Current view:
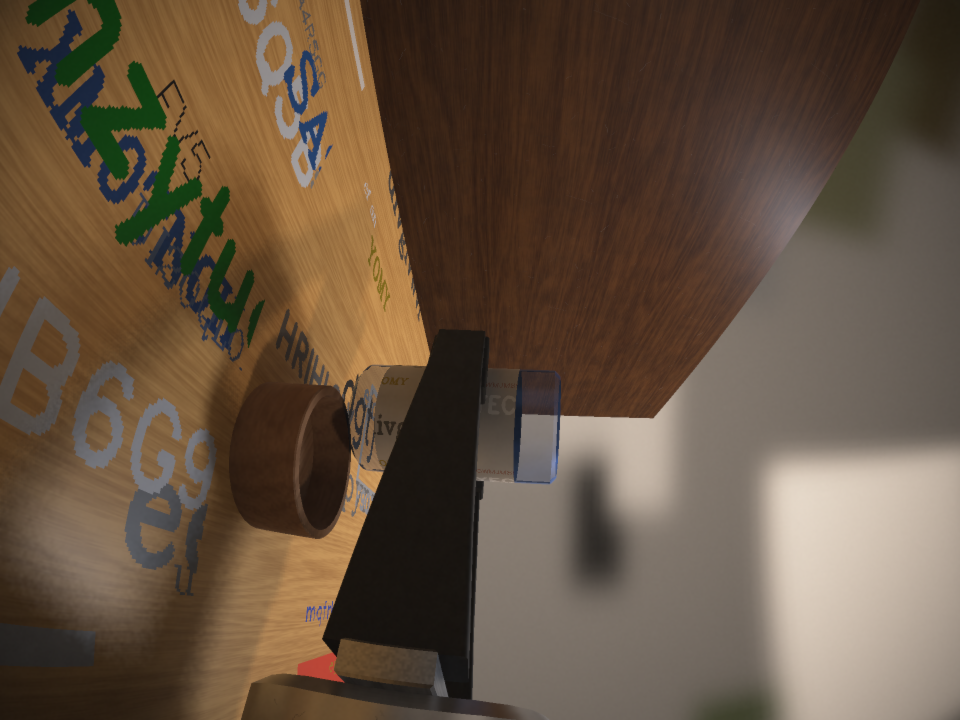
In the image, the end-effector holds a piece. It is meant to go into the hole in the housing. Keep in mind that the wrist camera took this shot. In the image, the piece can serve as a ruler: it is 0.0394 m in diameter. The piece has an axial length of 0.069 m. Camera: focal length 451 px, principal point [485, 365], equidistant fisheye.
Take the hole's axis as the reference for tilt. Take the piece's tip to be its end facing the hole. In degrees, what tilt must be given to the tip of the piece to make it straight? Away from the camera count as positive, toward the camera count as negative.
-6°

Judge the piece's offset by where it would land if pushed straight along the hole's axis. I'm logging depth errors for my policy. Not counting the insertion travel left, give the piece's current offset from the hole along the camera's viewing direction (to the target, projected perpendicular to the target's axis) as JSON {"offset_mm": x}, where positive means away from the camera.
{"offset_mm": 28.3}

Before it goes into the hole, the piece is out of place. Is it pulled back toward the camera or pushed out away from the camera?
Pushed out

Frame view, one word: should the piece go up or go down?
down
